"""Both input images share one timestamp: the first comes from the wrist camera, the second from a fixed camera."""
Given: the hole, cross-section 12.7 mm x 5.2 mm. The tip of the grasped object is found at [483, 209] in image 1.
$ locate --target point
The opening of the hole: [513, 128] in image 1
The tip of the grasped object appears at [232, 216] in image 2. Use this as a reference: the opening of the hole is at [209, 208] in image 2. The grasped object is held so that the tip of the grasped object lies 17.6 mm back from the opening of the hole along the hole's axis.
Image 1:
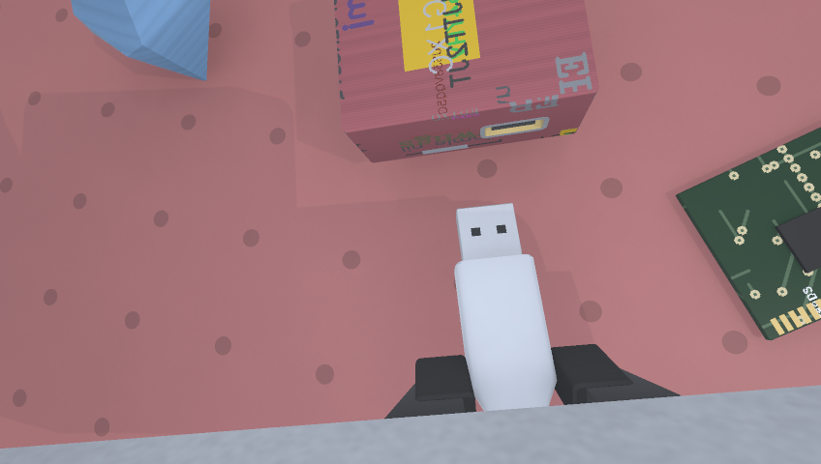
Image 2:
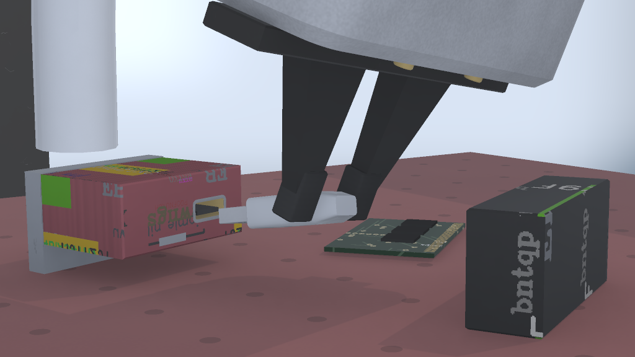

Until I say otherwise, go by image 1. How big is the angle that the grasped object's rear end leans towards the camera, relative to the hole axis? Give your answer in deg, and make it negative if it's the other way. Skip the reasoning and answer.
10
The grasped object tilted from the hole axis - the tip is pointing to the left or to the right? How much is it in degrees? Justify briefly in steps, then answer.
Tip at [483, 209]
30 mm back along its center line: [506, 352]
If it were straight, that would be at [500, 351]
The difference has a component of 6.9 px to the right
At about 5.11 px/mm, that's 6.9 / 5.11 = 1.4 mm
Its rear end leans asin(1.4 / 30) = 3° that way, so its tip points to the left
Final answer: 3 degrees left
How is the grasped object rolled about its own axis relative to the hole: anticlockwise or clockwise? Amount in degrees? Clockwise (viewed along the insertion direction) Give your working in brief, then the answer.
Across its tip, its midline runs from [455, 212] to [511, 206]
Matched to the hole, that would run from [456, 213] to [511, 204]
So it's rolled about 8° clockwise
Final answer: 8 degrees clockwise
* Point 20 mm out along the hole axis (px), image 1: [525, 215]
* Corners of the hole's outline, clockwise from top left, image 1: [484, 127], [544, 118], [541, 128], [485, 136]
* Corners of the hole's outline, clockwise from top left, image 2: [195, 203], [223, 197], [223, 213], [195, 219]
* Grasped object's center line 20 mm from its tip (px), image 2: [284, 211]
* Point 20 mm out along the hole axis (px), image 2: [257, 215]
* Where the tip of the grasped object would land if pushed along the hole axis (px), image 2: [189, 210]
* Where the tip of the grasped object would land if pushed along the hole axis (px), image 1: [474, 132]
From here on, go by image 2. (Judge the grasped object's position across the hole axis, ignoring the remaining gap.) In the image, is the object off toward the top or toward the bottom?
Bottom
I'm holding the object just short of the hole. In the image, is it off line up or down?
down
